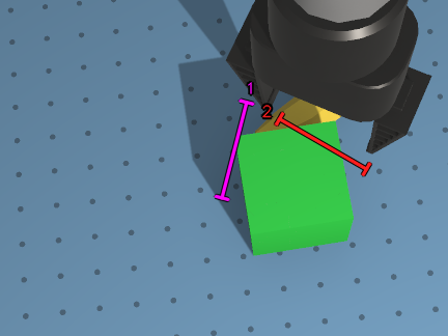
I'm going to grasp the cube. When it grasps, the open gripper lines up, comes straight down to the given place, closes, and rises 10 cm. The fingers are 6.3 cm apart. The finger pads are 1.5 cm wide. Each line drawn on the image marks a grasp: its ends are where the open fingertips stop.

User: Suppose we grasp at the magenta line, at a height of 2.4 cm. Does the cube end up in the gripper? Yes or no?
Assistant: No
